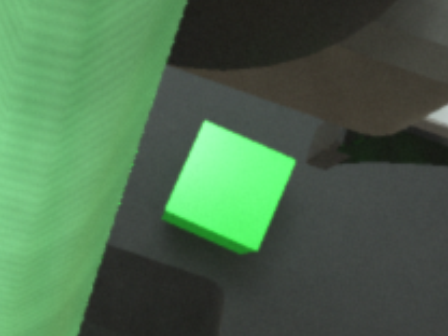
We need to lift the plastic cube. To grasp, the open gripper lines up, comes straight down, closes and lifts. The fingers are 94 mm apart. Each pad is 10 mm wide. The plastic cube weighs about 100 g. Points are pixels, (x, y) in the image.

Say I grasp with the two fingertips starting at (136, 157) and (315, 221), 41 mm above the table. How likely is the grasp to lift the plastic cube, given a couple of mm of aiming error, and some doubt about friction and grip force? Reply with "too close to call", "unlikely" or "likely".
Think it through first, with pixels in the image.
Way in: clear.
The fingers overlap it by 7 mm from their tips.
Width at the pads: 48 mm
Once gripped, the pads press on it head-on.
Weight: about 100 g
Center of mass: (223, 191), 2 mm horizontally from the middle of where it's gripped
The pads can hold that.
Answer: likely
